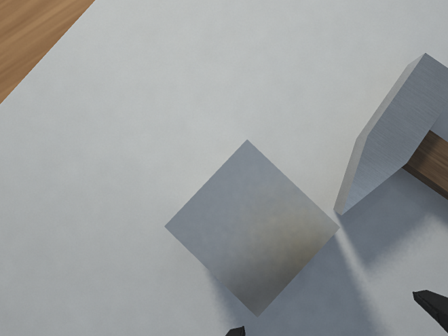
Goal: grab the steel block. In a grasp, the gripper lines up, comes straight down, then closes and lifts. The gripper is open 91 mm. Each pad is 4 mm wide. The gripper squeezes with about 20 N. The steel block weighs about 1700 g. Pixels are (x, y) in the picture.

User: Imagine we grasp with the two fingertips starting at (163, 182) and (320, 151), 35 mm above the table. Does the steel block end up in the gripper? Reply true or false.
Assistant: false
